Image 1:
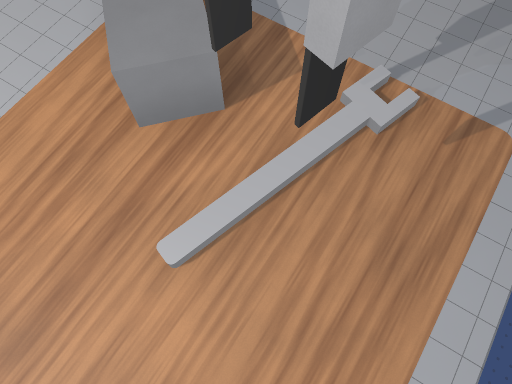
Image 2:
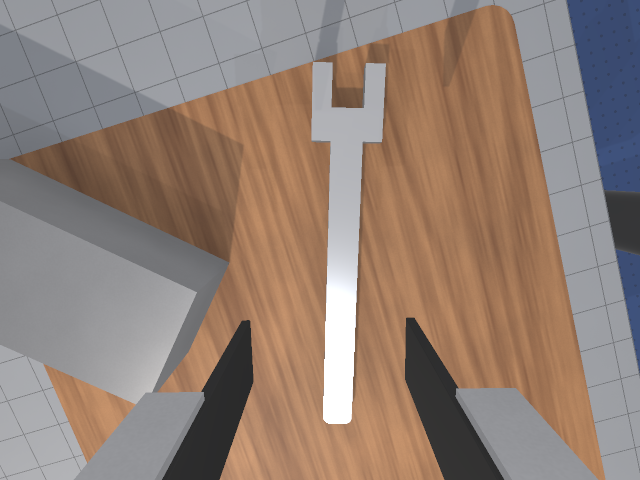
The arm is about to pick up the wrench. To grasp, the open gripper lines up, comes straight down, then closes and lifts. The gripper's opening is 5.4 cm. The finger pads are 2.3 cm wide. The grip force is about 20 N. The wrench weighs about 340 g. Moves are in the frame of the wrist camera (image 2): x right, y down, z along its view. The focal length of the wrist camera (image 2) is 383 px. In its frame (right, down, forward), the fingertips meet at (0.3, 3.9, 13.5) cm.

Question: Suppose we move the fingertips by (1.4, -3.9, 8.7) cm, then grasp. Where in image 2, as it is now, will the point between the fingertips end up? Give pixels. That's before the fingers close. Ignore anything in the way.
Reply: (349, 240)

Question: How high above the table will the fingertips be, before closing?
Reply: 0.7 cm

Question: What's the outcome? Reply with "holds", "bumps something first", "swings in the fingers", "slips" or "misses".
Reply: holds
